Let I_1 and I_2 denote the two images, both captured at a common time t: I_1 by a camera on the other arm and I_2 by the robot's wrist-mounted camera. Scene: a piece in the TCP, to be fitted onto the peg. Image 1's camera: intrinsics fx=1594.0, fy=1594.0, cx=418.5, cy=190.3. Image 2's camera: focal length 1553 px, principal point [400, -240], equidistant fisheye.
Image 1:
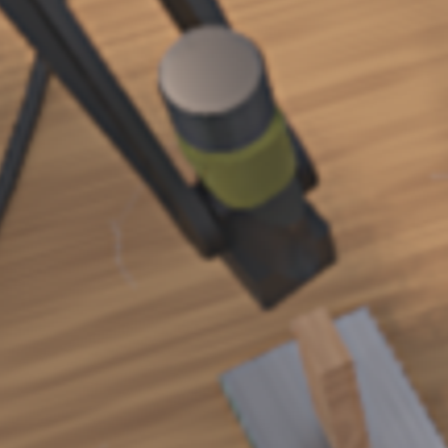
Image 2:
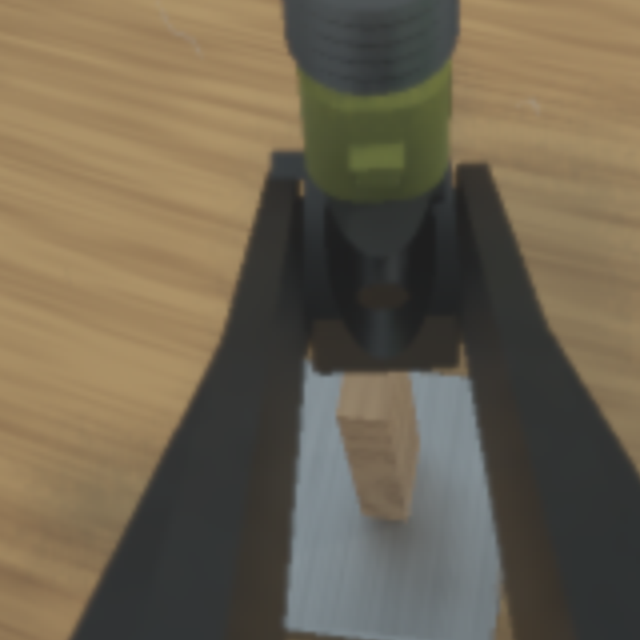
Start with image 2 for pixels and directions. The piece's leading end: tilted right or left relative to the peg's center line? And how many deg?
Left, 4 degrees
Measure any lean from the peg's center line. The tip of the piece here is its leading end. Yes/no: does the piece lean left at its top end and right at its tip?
no
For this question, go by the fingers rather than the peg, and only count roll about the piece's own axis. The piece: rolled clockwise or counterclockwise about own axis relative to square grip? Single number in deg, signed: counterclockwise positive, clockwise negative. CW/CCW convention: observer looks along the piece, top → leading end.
0
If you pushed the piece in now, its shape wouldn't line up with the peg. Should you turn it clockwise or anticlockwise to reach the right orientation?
Turn it clockwise.
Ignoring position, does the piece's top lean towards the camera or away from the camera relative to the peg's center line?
Away
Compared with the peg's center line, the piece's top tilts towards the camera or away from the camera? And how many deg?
Away, 4 degrees
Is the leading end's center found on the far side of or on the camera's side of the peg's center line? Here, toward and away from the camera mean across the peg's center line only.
Camera's side
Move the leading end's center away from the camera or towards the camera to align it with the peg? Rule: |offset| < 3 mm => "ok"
Away
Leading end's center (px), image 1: [266, 243]
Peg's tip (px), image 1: [321, 339]
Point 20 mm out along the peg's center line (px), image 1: [307, 281]
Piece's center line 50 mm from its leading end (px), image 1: [212, 75]
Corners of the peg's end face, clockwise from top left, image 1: [290, 321], [323, 305], [353, 359], [319, 374]
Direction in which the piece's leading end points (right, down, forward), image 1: [0.07, 0.49, 0.87]
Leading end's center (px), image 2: [382, 288]
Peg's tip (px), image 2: [370, 373]
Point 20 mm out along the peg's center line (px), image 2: [355, 300]
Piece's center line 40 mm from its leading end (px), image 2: [372, 40]
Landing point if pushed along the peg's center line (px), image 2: [401, 403]
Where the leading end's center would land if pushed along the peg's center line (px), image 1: [290, 335]
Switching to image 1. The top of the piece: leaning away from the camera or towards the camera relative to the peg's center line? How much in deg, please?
Towards, 5 degrees
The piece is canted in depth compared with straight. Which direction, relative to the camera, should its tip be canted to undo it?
Toward the camera
